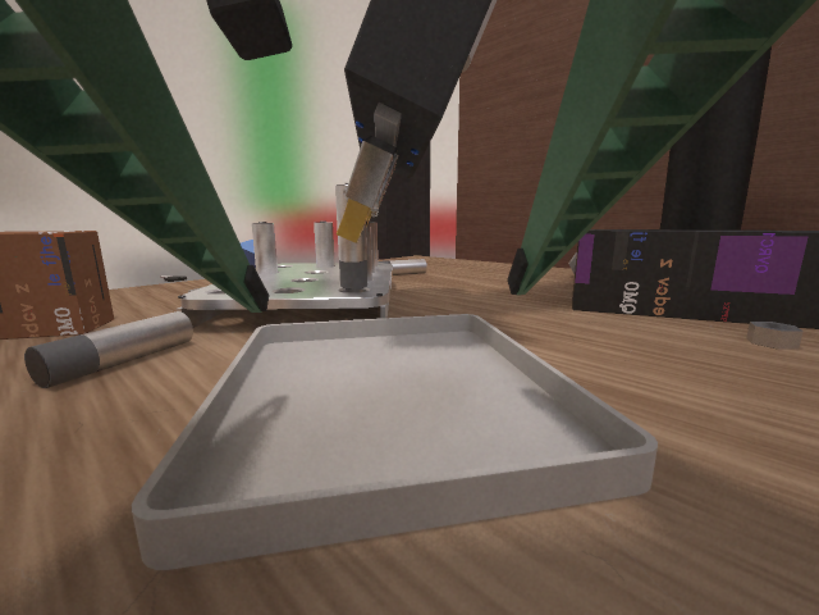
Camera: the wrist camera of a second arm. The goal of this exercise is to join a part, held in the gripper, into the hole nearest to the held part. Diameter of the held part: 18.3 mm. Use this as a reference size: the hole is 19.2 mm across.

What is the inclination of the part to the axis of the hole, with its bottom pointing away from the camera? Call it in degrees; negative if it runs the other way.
5.5
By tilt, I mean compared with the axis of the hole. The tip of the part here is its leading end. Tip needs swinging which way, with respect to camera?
Toward the camera.
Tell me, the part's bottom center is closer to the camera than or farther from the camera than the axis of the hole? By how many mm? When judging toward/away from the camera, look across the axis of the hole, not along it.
Unclear from this view: probably between 14 mm closer and 6 mm farther. A closer look or another angle would help.
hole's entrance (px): (354,289)
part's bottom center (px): (354,285)
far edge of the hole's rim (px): (354,287)
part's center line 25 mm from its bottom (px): (352,248)
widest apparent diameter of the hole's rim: 29 px
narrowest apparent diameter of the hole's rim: 5 px
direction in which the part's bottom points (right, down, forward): [-0.01, 0.95, 0.32]
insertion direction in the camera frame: [0.00, 0.97, 0.23]
